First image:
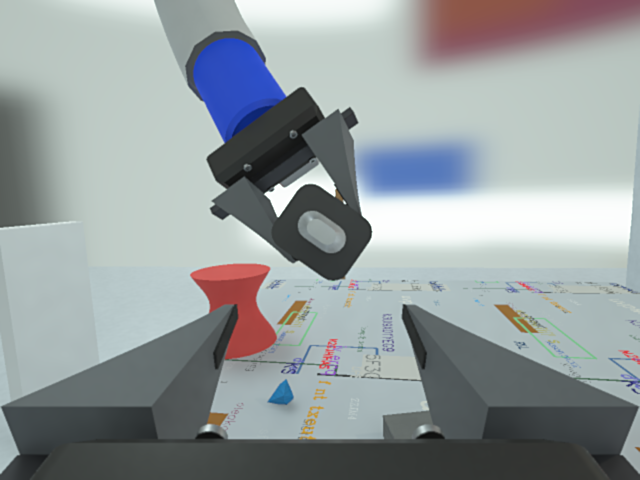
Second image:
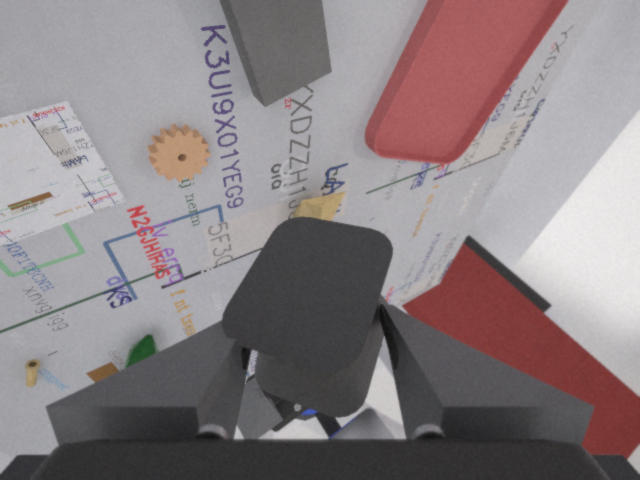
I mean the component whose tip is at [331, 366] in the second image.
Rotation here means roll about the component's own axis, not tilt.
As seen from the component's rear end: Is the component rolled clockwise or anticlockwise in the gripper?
clockwise
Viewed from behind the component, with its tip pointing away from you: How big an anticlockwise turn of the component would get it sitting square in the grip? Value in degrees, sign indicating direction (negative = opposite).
21
